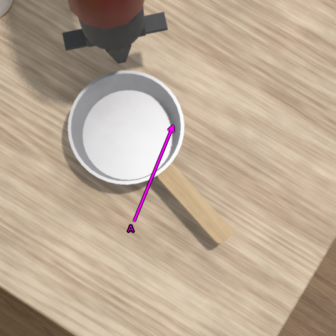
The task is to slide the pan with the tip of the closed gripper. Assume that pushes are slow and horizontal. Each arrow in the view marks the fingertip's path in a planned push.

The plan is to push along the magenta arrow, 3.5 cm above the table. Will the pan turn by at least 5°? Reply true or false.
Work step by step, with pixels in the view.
The push goes from (134, 220) to (172, 126).
In the view, it goes mostly up.
The center of mass is at (131, 136).
The push's line passes right of the center of mass.
Pushing up, right of the center of mass, turns it counterclockwise.
Answer: true
